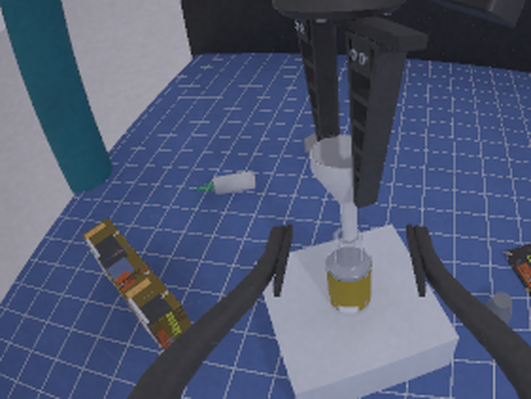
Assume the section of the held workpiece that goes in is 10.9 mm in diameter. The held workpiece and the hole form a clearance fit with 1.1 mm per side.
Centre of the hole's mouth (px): [348, 236]
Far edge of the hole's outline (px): [347, 229]
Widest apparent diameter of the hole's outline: 20 px
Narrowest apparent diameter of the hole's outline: 15 px
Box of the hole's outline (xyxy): [338, 229, 358, 244]
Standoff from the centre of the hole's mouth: 3.0 mm
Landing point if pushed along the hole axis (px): [350, 239]

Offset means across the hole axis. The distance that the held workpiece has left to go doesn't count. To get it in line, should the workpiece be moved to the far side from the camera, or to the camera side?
To the far side from the camera, 2.6 mm.

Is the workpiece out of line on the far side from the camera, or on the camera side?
On the camera side, 2.6 mm.

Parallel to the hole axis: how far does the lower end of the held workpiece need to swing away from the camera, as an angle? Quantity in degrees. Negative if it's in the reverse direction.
8

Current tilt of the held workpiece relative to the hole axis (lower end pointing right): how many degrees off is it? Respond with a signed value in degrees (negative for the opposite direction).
1

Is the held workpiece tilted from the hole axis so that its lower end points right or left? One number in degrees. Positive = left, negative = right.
-1
